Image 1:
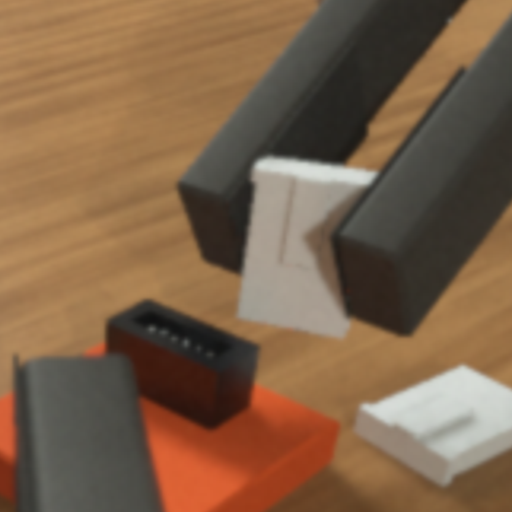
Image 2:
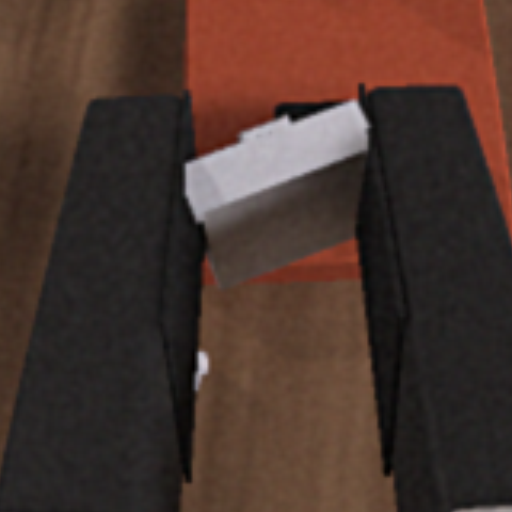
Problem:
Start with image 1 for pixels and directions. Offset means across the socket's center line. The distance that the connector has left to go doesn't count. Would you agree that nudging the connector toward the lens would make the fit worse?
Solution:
No
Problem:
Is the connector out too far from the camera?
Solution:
Yes
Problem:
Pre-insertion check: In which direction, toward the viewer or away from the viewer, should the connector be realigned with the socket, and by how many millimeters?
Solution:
Toward the viewer, 5.9 mm
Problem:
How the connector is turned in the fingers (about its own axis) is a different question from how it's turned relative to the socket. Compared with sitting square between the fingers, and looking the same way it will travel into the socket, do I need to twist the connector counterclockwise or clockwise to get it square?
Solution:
clockwise
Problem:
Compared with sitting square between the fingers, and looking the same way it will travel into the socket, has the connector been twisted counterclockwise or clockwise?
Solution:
counterclockwise
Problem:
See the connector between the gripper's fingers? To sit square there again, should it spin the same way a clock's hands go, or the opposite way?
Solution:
It should spin the same way as a clock's hands, by 20°.
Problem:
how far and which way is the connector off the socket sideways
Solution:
18.2 mm right
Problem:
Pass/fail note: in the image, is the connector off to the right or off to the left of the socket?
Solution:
Off to the right
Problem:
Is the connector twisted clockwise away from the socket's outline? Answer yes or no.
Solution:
No
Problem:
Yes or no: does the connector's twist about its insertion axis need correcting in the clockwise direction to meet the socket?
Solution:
Yes
